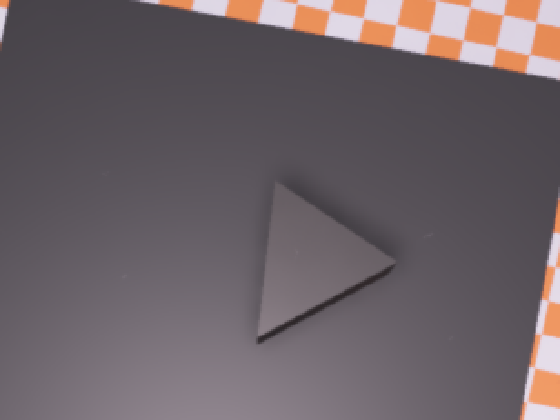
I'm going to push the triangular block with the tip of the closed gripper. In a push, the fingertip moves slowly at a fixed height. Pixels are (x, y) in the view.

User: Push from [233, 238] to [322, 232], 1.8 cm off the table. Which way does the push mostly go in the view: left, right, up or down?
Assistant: right

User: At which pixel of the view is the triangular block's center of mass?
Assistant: [308, 266]

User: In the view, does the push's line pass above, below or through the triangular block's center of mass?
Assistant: Above it

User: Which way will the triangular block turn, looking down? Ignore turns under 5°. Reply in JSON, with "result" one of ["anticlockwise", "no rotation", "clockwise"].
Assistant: {"result": "clockwise"}
